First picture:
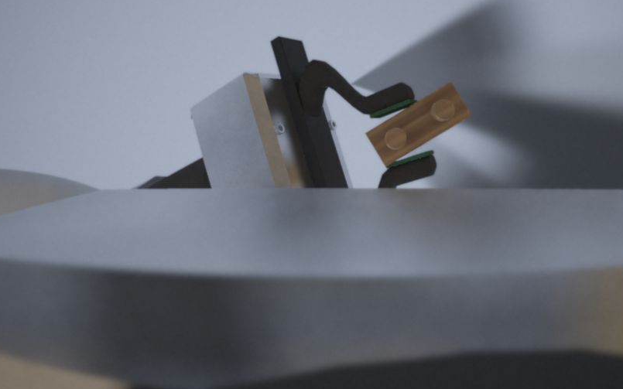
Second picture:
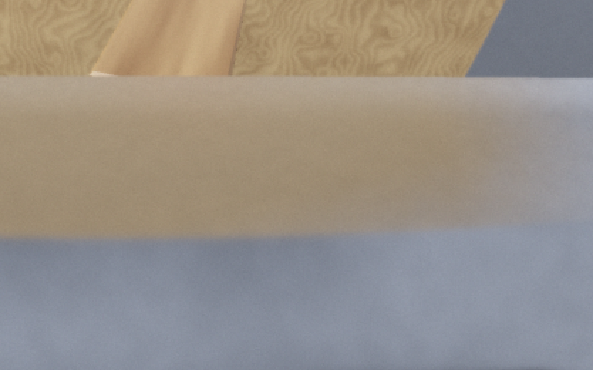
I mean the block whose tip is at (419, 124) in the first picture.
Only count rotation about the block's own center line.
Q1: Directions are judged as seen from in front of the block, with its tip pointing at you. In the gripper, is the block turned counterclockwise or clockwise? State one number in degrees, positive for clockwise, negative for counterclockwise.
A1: -13
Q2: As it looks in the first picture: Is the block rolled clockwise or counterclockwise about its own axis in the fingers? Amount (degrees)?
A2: Counterclockwise, 13 deg
